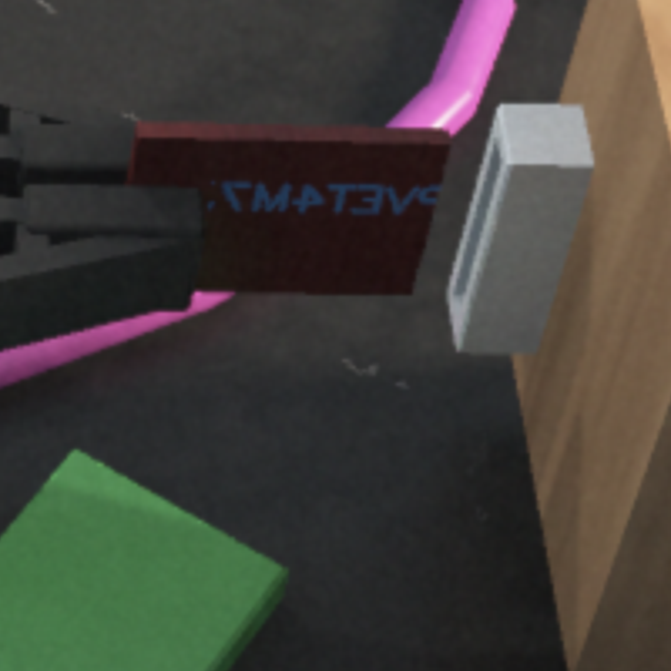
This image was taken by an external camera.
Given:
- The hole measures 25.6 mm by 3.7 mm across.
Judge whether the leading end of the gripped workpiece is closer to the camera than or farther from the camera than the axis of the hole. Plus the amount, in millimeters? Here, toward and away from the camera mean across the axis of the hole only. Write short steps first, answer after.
Leading end at (431, 214), hole at (476, 230)
Gap along the axis ≈ 5.3 mm
Pushed straight in, it lands at (481, 215)
Its miss has a component of 4.8 px closer to the camera
Scale that way ≈ 2.17 px/mm
Offset = 4.8 / 2.17 = 2.2 mm
Final answer: closer, 2.2 mm
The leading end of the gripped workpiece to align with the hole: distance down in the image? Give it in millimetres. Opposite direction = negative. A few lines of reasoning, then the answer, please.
Leading end at (431, 214), hole at (476, 230)
Gap along the axis ≈ 5.3 mm
Pushed straight in, it lands at (481, 215)
Its miss has a component of 15.8 px up in the image
Scale that way ≈ 9.64 px/mm
Offset = 15.8 / 9.64 = 1.6 mm
Final answer: 1.6
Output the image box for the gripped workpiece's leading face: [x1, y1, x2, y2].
[410, 128, 452, 296]
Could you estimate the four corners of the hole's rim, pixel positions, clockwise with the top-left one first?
(496, 135), (501, 162), (456, 322), (452, 295)
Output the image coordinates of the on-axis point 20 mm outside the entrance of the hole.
(286, 227)
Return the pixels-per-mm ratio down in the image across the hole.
9.6
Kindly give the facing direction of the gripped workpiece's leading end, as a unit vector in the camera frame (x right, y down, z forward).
[0.99, 0.02, 0.13]
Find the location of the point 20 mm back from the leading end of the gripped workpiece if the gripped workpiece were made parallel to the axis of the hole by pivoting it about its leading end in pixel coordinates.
(239, 210)
